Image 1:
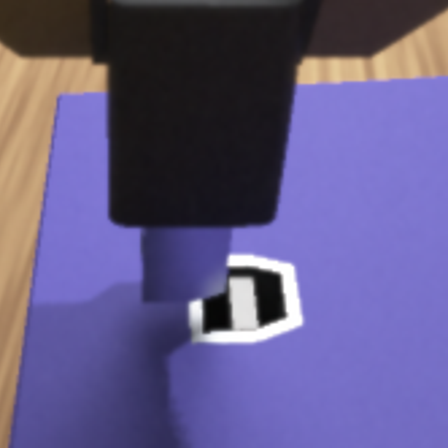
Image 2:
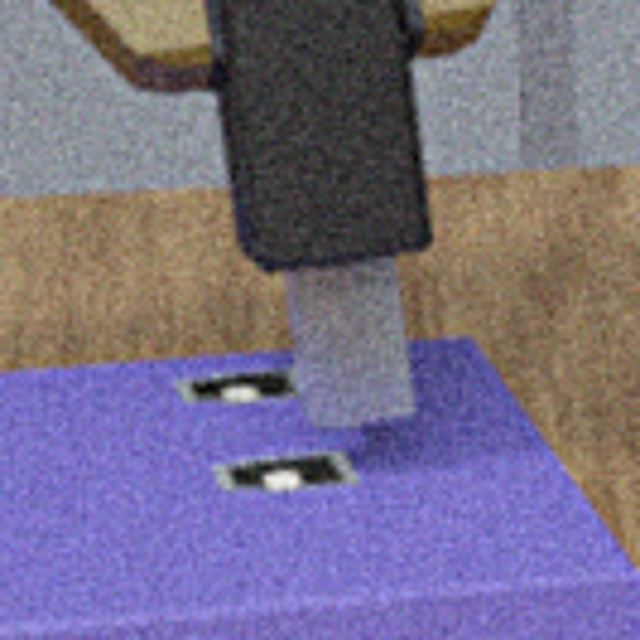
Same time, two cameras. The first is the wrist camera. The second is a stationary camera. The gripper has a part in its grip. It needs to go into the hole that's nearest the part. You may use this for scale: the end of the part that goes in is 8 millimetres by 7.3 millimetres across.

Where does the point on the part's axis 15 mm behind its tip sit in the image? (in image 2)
[329, 208]
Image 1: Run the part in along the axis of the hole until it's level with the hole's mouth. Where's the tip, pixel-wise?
[182, 298]
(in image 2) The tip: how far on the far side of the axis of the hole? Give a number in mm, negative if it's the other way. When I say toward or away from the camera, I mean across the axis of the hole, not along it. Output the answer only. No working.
0
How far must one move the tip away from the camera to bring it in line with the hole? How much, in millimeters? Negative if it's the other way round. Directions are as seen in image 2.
0
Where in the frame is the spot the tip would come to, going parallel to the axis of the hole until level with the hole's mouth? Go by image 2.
[361, 467]
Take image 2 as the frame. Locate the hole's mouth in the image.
[284, 473]
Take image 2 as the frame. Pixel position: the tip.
[357, 415]
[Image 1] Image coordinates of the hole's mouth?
[243, 297]
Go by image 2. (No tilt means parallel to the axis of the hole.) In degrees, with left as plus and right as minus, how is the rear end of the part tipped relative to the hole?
+4°
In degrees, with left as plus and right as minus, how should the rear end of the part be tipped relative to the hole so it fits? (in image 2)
-4°
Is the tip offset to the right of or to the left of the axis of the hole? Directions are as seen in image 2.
Right
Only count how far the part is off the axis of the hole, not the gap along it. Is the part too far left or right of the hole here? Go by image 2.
right
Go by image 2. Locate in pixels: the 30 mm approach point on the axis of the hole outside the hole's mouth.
[255, 55]
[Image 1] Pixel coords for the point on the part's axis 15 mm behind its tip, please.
[190, 144]
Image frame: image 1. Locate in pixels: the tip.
[181, 270]
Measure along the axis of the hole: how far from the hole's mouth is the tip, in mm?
4 mm
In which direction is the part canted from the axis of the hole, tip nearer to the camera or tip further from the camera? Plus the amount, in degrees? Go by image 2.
3° nearer
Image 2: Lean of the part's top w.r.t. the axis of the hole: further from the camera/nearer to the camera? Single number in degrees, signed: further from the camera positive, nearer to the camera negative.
3
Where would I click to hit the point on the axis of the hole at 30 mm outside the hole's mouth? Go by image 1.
[250, 13]
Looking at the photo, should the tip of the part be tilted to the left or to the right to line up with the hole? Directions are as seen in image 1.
To the right.
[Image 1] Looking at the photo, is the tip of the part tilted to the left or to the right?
To the left.
